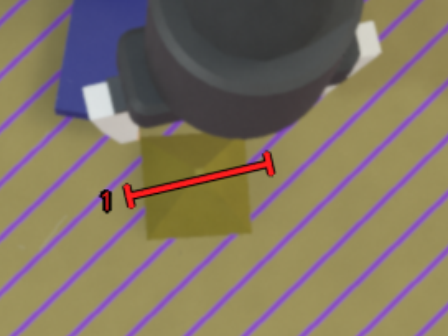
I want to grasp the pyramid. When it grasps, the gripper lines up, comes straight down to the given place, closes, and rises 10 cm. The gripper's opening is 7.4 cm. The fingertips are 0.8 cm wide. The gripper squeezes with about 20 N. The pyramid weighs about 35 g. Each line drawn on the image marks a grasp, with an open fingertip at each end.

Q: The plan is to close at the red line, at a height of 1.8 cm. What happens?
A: It slips out of the fingers as they lift.
